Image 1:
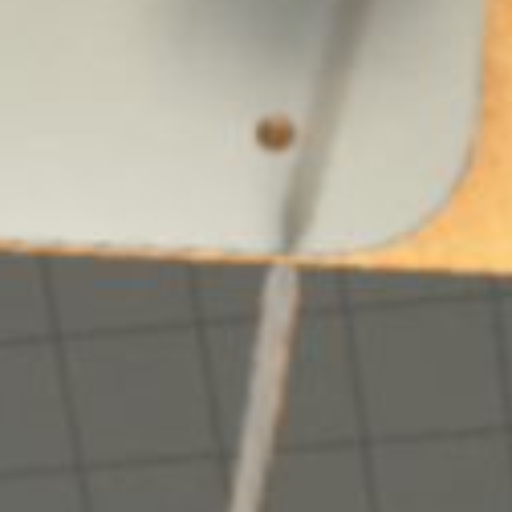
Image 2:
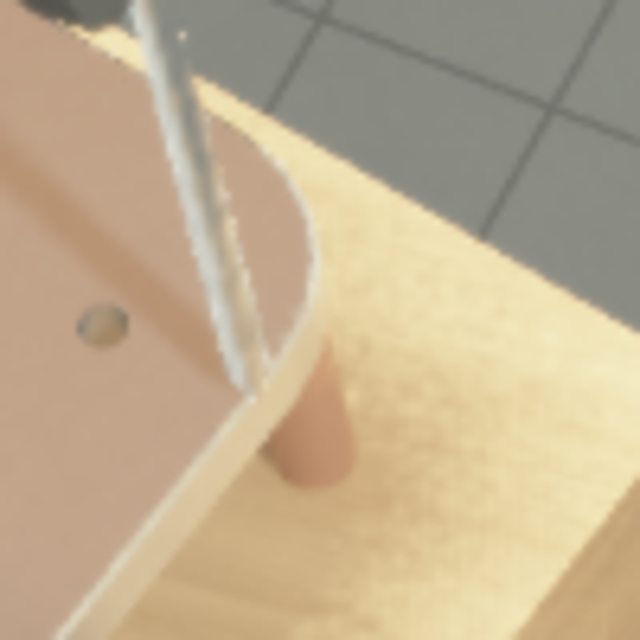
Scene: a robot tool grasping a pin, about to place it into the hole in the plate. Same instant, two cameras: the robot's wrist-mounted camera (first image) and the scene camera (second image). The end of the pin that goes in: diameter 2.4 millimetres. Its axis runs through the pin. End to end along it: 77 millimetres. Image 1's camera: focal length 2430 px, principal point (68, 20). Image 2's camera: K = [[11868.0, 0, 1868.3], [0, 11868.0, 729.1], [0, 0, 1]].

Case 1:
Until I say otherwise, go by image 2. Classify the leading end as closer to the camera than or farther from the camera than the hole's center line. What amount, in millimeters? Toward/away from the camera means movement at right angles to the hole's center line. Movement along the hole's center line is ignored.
Closer, 7.0 mm
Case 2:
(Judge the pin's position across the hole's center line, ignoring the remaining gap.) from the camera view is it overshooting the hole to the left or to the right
to the right
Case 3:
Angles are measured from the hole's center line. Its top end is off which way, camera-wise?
Toward the camera.
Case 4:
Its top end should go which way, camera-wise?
Away from the camera.
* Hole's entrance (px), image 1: (275, 133)
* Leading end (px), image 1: (285, 260)
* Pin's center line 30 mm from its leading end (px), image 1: (256, 450)
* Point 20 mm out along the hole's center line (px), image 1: (263, 235)
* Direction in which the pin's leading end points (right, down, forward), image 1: [0.15, -0.32, 0.94]
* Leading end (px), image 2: (256, 396)
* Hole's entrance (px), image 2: (103, 326)
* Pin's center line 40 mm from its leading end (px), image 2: (171, 75)
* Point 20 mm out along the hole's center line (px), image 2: (57, 158)
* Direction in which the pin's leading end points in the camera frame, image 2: [-0.01, 0.41, 0.91]
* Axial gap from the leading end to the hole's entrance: 0.2 mm
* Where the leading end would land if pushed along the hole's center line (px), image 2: (256, 397)
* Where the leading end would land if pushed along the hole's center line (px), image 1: (285, 259)
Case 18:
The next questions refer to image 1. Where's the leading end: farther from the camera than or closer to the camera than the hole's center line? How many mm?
Farther, 10.0 mm
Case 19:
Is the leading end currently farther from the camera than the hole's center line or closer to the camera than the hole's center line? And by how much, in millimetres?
Farther, 10.0 mm
